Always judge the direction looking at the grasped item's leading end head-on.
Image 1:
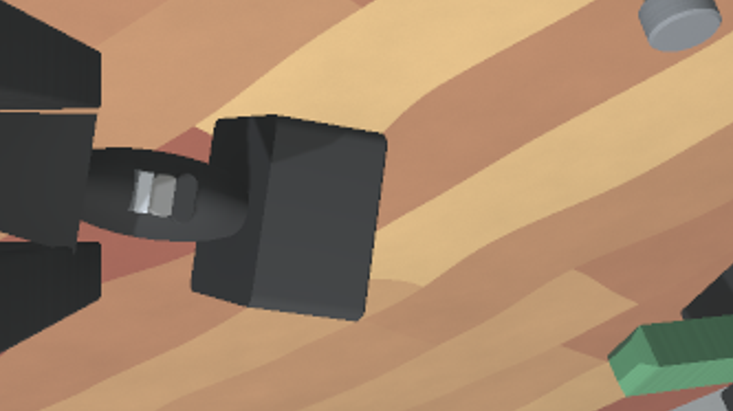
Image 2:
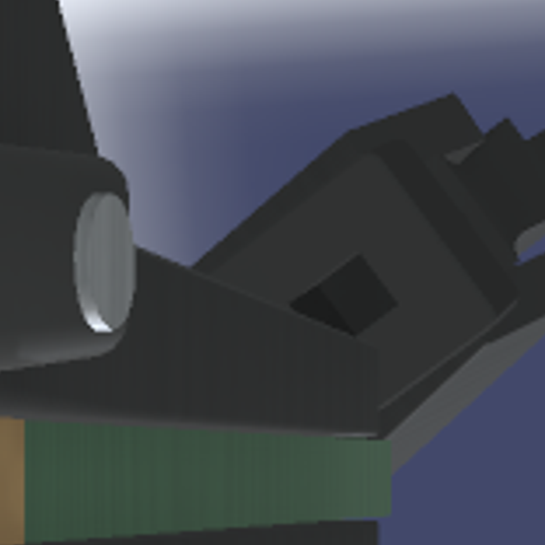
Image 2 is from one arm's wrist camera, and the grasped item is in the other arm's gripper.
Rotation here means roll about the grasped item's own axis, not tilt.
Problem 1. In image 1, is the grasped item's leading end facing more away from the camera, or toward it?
away
